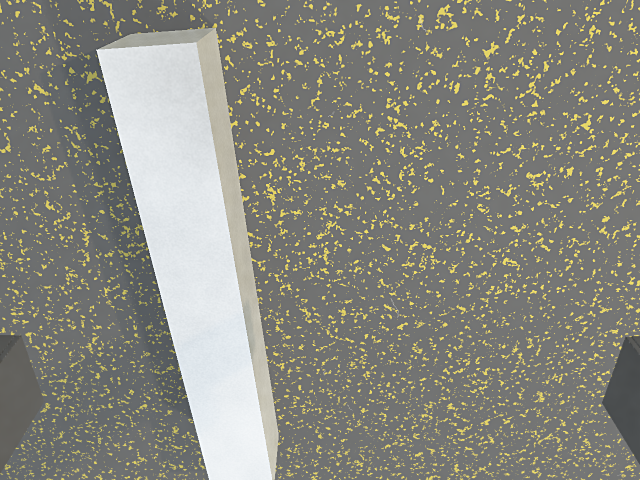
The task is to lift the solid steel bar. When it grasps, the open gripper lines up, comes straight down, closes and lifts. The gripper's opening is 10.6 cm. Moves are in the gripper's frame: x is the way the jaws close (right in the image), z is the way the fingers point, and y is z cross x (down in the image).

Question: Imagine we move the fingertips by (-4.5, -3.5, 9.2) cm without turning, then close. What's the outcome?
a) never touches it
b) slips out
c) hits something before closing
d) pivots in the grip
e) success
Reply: d
